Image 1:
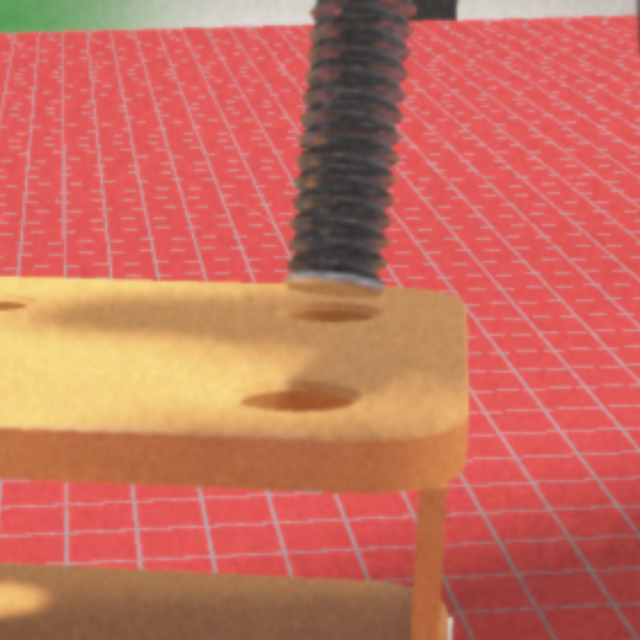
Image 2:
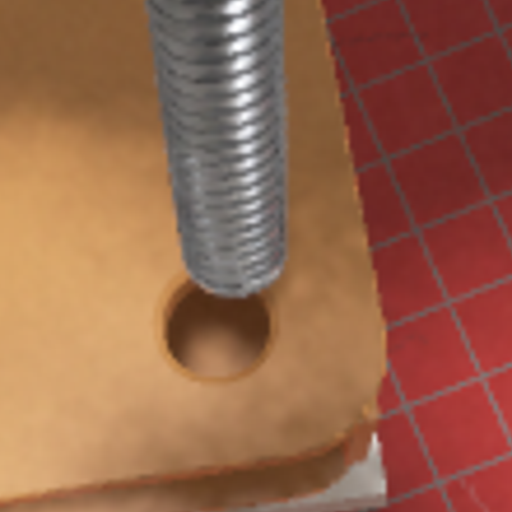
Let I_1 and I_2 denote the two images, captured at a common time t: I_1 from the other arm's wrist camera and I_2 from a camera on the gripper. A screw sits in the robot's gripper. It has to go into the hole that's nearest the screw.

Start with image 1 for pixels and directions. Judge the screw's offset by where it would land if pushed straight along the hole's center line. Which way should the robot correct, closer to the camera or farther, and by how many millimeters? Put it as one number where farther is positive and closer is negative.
-4.2 mm
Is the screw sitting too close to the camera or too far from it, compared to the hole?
Too far
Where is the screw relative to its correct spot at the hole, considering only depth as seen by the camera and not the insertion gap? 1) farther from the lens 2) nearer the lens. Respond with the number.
1
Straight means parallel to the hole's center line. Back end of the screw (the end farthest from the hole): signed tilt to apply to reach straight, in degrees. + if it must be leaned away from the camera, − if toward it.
-17°
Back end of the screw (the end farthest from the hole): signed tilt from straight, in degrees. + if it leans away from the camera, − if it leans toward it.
17°
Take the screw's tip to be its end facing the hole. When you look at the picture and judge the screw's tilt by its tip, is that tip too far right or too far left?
The tip is too far left.
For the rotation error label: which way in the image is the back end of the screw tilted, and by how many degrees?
Right, 5°
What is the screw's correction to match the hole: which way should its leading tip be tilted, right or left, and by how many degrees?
Right, 5 degrees
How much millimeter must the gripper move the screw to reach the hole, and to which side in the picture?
3.9 mm to the left
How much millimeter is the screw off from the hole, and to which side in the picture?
3.9 mm to the right
